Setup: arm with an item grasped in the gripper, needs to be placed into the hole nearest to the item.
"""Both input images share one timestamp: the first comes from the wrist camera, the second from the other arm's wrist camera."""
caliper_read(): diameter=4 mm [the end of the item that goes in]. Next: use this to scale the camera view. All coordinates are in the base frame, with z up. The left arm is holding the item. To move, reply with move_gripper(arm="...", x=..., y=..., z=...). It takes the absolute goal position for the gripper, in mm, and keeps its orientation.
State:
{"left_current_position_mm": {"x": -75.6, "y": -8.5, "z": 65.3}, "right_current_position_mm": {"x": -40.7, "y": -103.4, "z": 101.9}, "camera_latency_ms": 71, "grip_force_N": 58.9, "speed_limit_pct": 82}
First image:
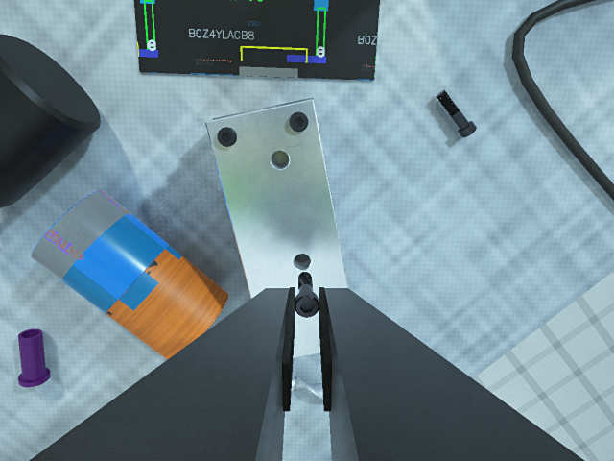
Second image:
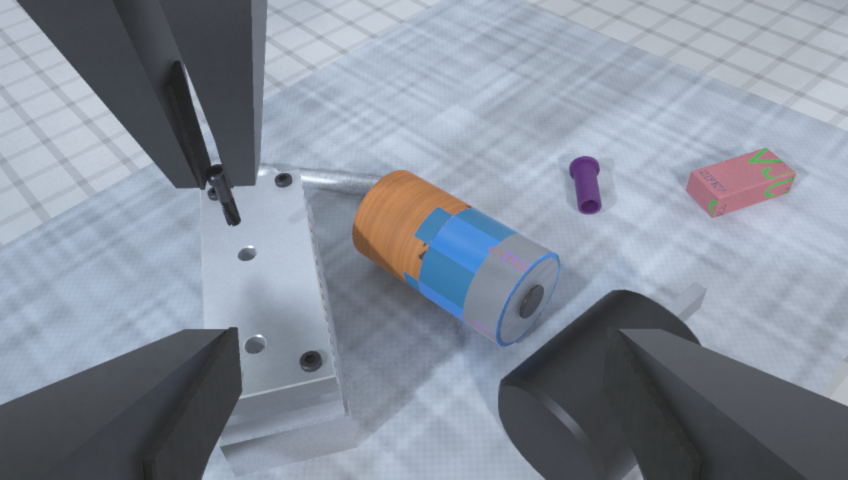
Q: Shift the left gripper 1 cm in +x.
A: move_gripper(arm="left", x=-65.6, y=-8.5, z=65.3)

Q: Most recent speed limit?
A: 82%
